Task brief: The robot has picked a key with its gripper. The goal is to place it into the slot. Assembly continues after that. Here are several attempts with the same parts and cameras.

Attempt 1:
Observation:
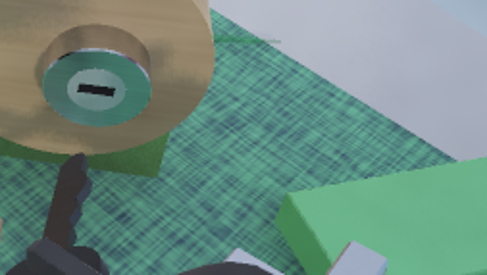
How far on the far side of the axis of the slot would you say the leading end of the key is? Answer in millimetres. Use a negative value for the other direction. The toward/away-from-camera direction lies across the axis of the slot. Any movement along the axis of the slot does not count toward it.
+5

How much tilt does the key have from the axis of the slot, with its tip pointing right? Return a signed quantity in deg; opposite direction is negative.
+7.1

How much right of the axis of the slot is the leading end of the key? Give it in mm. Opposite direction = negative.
-3

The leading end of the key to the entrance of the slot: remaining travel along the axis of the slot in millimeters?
18 mm

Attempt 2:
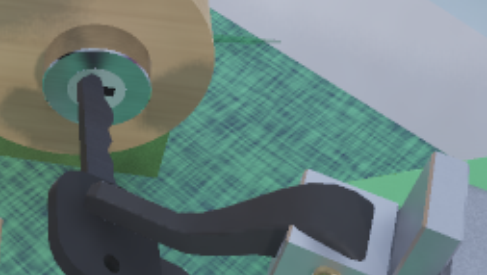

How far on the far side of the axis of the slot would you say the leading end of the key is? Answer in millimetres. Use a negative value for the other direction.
-6

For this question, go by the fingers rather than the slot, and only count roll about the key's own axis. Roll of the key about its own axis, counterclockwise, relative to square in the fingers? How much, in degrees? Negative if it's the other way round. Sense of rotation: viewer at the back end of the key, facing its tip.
-26.8

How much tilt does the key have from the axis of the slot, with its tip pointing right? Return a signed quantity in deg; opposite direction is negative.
-4.2

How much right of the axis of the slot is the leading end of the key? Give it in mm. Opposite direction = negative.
-1

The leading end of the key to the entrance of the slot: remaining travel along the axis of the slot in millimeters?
2 mm

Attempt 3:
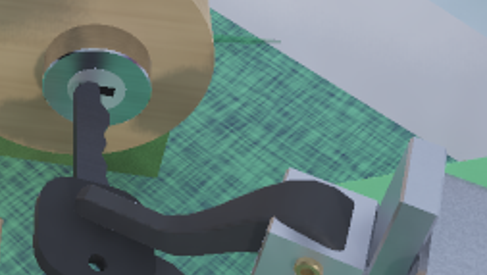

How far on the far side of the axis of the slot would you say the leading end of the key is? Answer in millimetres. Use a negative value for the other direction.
-2

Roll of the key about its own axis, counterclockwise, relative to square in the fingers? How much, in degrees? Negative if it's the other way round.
-11.4

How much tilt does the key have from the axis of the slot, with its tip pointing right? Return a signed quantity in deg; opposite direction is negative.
-2.2

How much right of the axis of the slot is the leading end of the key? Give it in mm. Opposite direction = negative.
-1

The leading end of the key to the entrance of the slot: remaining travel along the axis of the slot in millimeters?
0 mm

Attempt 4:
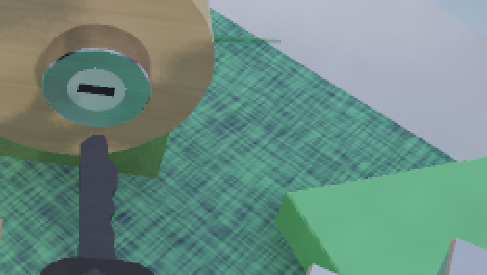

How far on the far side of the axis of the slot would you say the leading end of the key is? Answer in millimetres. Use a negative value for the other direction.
-7

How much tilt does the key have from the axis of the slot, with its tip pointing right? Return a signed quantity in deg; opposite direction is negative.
-1.5

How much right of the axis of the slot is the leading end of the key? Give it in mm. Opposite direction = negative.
+1

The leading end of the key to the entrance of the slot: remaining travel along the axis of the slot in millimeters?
23 mm

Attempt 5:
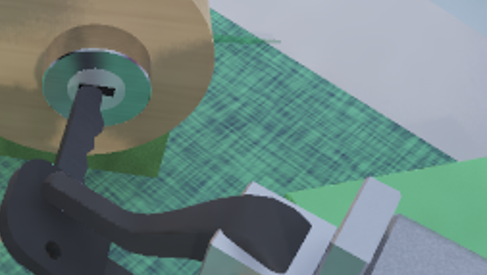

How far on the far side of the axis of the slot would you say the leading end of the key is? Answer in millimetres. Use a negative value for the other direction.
0

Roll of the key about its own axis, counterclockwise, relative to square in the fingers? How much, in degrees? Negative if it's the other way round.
-30.6

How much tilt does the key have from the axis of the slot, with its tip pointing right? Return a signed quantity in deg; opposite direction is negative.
+9.4

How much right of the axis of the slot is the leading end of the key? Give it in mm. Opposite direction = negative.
0

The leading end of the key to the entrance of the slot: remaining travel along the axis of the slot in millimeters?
0 mm

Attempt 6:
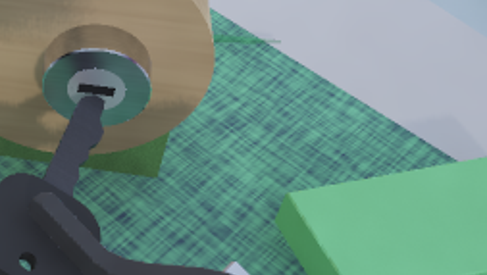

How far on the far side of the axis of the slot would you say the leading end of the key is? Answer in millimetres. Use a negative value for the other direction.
+3

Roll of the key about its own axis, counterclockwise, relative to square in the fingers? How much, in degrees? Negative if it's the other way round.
-4.0

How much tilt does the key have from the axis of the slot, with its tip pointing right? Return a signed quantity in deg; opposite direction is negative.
+15.8

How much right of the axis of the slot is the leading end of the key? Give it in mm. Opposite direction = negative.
+1

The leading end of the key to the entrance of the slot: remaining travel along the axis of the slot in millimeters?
1 mm

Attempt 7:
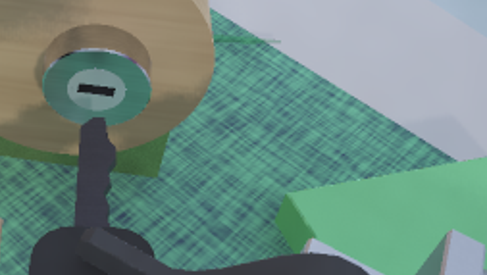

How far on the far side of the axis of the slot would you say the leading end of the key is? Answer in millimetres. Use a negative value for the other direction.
-1

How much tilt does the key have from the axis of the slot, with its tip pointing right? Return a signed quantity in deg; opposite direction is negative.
+0.8

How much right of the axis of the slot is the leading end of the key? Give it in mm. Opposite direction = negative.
+1

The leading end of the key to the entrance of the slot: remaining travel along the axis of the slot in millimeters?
12 mm

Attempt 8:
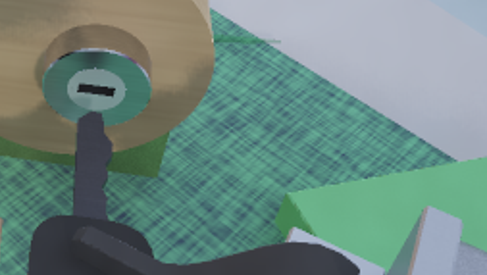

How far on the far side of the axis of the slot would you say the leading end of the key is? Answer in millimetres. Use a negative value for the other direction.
0

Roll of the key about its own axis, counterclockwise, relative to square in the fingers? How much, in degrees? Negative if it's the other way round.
0.0

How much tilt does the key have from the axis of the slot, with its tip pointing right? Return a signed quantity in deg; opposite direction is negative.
0.0

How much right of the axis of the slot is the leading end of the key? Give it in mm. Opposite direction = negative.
0

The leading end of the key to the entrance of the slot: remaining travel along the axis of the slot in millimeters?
9 mm
